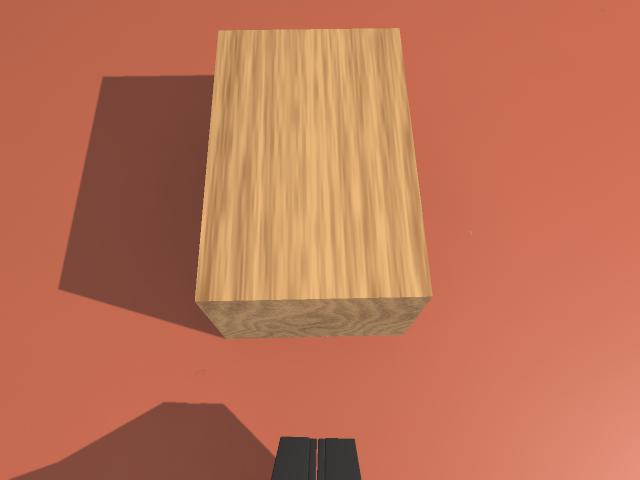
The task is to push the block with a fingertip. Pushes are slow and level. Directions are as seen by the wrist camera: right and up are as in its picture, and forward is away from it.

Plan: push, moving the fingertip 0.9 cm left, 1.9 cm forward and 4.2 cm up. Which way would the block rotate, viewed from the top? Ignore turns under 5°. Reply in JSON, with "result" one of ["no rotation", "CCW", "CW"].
{"result": "CW"}

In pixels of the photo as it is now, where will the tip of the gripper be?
(275, 244)

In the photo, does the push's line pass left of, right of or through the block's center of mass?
Left of it

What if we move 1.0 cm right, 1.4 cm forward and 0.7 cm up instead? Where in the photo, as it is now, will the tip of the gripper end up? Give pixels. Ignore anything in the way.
(362, 411)

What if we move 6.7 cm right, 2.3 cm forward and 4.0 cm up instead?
(604, 253)

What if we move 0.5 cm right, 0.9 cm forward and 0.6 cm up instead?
(339, 422)
